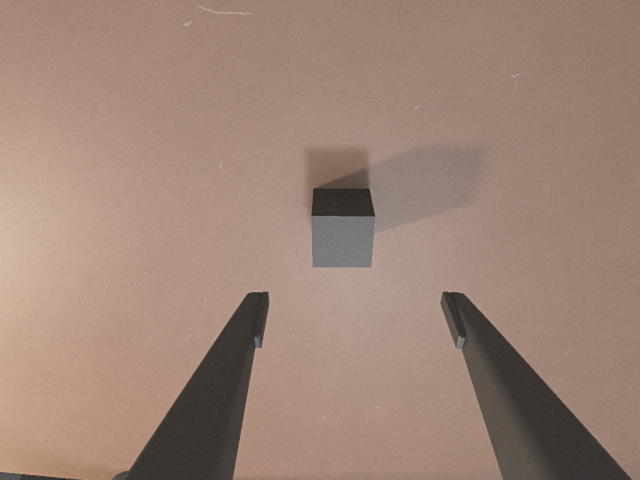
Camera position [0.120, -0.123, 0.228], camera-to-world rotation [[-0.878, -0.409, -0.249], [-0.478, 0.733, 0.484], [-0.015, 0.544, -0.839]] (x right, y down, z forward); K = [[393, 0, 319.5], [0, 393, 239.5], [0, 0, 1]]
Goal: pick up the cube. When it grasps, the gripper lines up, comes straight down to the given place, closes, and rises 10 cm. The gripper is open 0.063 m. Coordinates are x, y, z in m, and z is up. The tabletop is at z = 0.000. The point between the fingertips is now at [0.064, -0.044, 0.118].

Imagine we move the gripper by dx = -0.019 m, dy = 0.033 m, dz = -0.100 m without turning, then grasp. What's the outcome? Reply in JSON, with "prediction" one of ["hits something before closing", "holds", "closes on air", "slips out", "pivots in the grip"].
{"prediction": "holds"}
